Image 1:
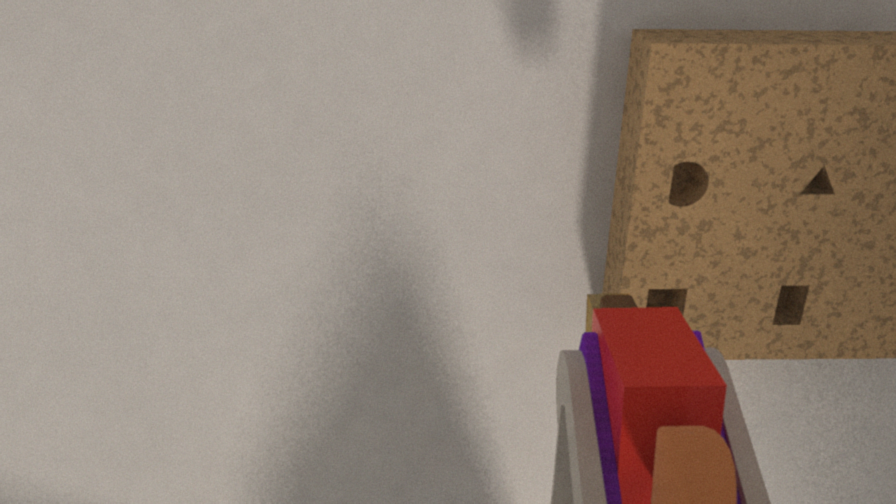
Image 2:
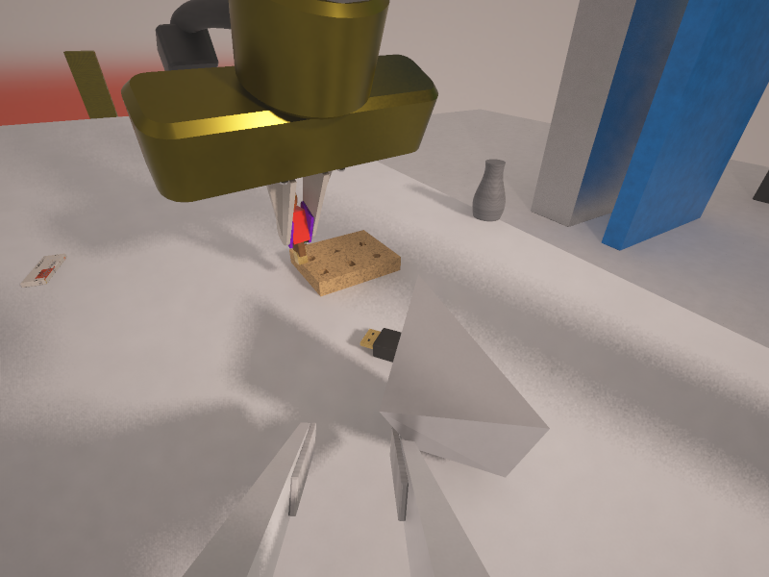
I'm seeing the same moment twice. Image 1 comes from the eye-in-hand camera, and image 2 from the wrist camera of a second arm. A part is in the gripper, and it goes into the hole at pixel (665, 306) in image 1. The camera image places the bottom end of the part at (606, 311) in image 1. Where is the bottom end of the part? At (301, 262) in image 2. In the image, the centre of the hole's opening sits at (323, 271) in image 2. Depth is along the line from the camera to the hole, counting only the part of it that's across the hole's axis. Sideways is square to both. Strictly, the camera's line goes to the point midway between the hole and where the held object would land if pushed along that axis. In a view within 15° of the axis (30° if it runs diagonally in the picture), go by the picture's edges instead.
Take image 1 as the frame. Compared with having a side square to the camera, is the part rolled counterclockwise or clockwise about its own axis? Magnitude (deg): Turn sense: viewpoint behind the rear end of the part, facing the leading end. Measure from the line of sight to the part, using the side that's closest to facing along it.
clockwise, 24°
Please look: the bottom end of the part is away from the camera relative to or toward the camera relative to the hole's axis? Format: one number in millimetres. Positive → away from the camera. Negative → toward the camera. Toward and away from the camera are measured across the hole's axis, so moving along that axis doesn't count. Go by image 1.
-10.9
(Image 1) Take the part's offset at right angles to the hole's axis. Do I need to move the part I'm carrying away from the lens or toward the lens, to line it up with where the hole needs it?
I need to move it away from the lens.
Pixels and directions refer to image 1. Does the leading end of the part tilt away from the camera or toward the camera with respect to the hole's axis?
away
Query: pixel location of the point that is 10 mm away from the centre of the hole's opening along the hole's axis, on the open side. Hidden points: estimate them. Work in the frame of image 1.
(681, 334)
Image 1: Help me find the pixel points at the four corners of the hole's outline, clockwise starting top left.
(648, 288), (687, 288), (682, 322), (643, 322)
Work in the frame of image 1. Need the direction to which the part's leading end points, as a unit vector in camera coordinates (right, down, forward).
[0.00, -0.36, 0.93]
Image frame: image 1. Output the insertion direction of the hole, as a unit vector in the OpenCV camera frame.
[-0.04, -0.44, 0.90]
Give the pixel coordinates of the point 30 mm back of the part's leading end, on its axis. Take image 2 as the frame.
(293, 223)
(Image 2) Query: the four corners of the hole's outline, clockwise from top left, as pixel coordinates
(316, 270), (325, 268), (329, 272), (320, 275)
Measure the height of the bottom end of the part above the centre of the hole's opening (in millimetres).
10.1 mm
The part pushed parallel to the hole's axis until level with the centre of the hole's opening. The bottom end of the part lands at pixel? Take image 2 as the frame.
(303, 274)
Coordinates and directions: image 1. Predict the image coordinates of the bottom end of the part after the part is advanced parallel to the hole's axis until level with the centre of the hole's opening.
(594, 283)
